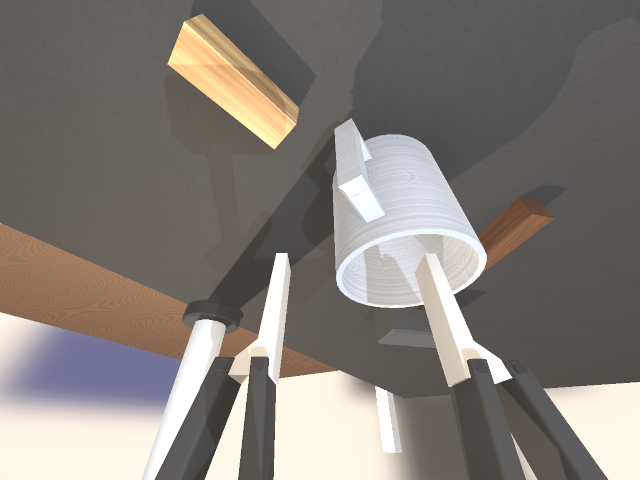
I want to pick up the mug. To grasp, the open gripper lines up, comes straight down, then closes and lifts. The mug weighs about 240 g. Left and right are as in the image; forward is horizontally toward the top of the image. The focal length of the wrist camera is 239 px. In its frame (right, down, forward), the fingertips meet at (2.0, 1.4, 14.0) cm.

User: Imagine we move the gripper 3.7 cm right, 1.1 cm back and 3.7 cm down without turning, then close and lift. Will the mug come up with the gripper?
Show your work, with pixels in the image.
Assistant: Open fingertips: (347, 230) and (453, 230)
Their height above the table: 5.2 cm
Way in: a finger hits the mug at (344, 287).
Answer: No.

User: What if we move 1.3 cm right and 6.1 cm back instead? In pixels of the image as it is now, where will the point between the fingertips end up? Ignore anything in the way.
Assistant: (362, 308)

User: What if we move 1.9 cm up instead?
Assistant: (356, 292)

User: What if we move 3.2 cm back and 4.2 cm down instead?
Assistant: (345, 243)

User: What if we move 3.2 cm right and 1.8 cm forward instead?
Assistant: (419, 244)

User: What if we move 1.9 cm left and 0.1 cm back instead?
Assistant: (322, 263)

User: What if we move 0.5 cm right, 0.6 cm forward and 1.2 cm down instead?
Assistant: (361, 241)

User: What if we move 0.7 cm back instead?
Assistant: (352, 270)

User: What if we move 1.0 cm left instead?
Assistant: (336, 263)
